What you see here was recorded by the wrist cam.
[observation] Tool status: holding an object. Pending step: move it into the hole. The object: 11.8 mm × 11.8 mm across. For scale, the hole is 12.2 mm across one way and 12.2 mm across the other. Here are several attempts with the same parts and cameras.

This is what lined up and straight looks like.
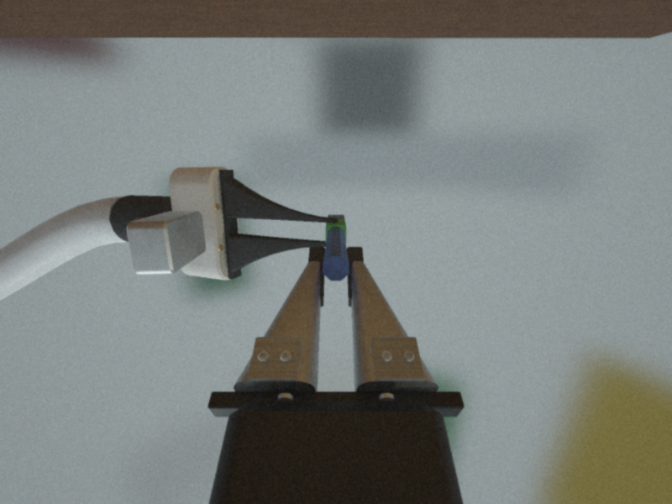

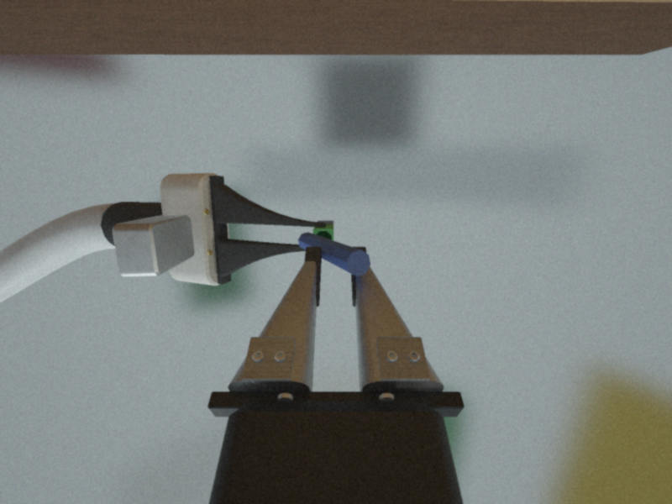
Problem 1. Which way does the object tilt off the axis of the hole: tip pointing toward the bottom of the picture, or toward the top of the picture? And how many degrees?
2 degrees down
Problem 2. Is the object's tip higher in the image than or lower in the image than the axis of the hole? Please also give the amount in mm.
0 mm
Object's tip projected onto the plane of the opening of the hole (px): (307, 239)
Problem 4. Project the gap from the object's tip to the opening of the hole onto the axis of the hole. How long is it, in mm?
Hard to tell from nearly end-on: roughly 0 to 12 mm. A side view would help.
